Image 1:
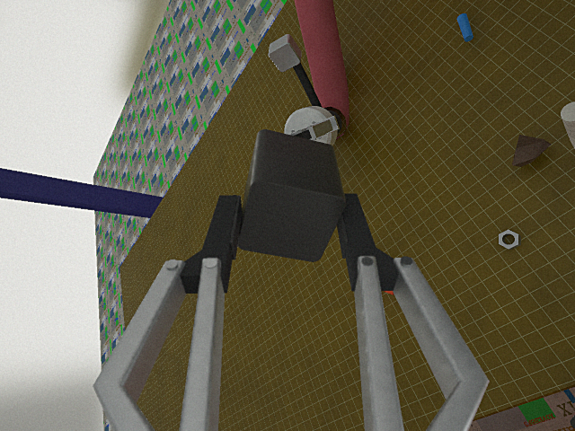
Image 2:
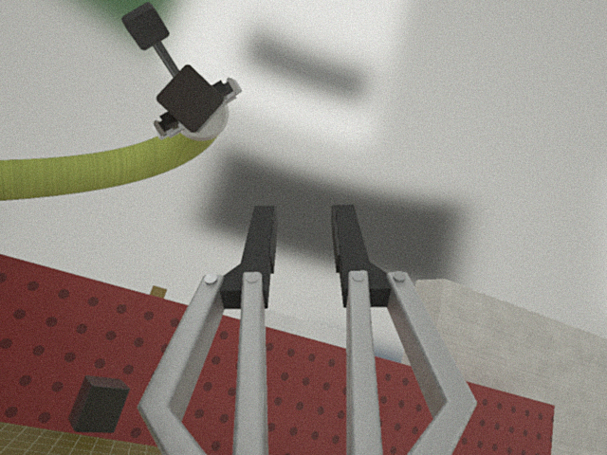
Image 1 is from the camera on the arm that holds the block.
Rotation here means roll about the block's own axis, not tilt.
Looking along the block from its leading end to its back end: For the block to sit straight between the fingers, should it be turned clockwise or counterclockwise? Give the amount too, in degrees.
Clockwise, 15.3°

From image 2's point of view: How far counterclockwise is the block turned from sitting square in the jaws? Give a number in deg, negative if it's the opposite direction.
15.3

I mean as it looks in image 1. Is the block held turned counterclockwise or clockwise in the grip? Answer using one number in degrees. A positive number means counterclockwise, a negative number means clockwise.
-15.3
